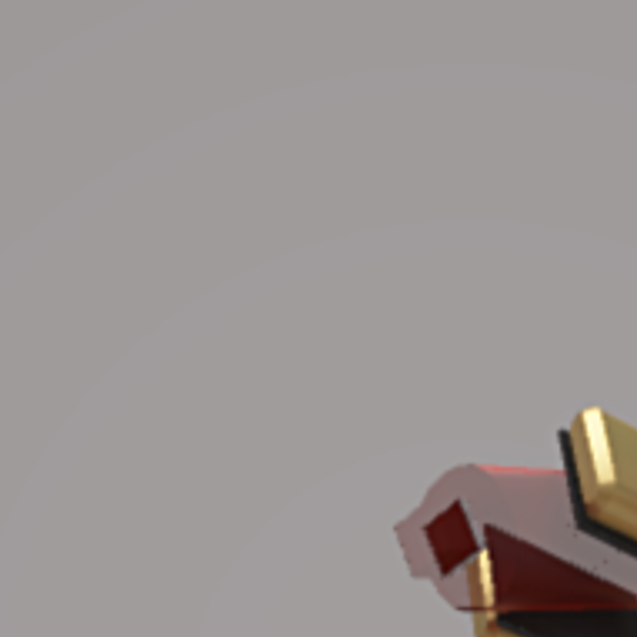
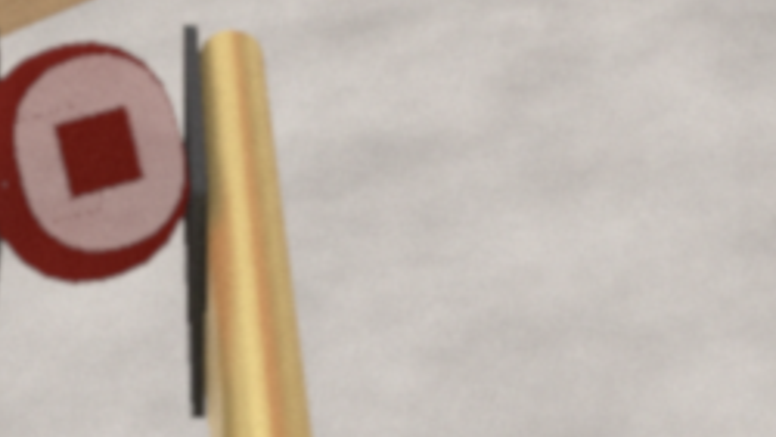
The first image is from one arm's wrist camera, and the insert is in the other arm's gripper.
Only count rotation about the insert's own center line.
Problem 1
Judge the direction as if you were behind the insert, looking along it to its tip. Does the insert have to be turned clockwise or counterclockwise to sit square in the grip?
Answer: Clockwise
